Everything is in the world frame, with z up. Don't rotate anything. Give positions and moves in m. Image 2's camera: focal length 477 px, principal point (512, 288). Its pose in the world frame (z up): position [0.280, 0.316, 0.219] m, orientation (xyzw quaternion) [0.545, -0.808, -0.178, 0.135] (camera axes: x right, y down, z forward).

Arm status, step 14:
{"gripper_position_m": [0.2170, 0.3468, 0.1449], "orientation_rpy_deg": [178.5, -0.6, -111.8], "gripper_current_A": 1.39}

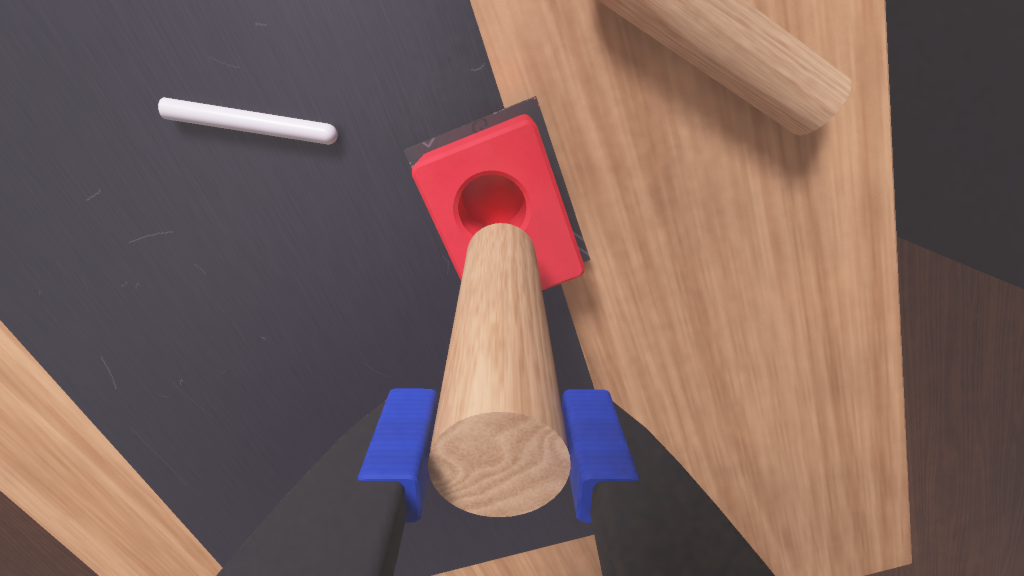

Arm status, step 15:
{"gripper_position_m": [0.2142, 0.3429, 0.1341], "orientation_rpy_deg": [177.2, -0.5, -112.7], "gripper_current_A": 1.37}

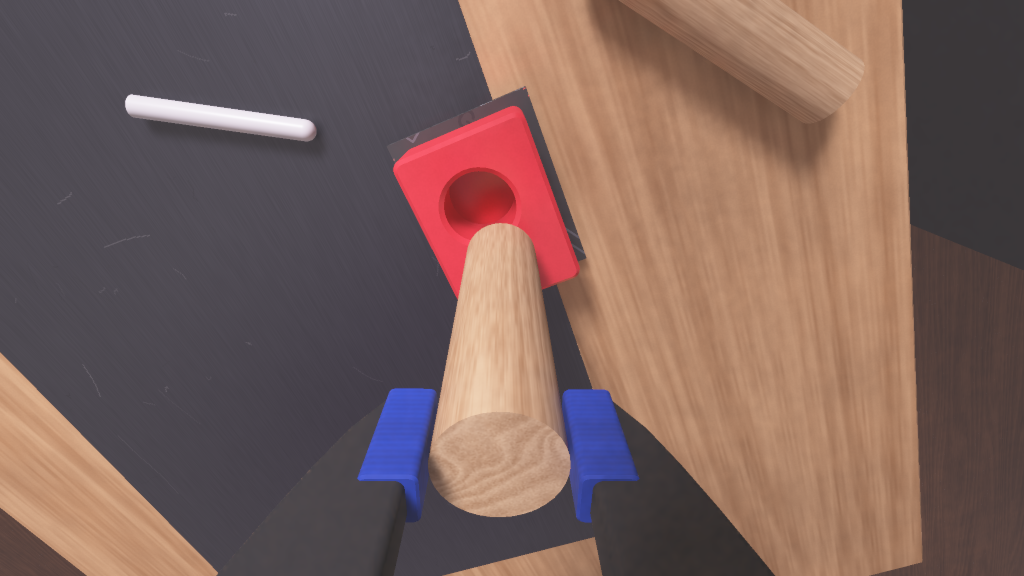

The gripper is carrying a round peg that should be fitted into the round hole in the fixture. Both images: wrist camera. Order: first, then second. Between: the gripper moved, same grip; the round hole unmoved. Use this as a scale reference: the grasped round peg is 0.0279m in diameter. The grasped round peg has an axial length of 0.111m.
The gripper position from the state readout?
[0.2142, 0.3429, 0.1341]
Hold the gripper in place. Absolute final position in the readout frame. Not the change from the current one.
[0.2142, 0.3429, 0.1341]
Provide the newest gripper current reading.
1.37 A
